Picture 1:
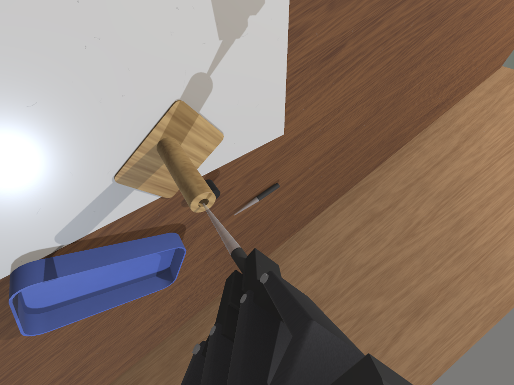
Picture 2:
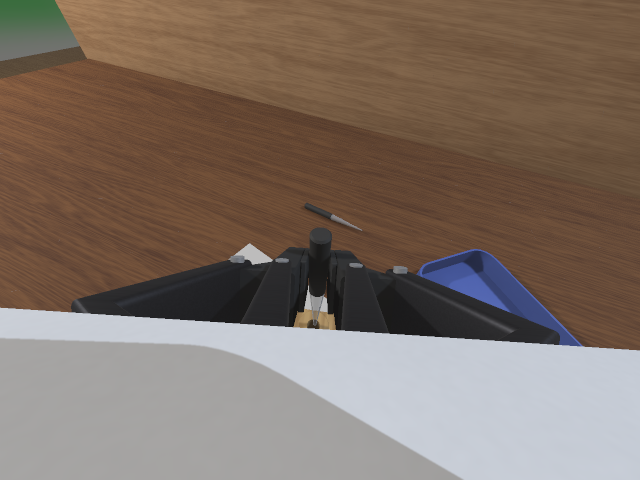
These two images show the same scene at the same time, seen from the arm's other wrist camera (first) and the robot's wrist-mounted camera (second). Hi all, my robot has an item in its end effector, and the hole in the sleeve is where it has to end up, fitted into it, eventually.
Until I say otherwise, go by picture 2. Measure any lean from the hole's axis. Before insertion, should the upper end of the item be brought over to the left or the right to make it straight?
right
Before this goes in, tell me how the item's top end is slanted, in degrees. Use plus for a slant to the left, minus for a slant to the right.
+2°
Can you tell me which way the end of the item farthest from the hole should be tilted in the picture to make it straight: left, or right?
Right
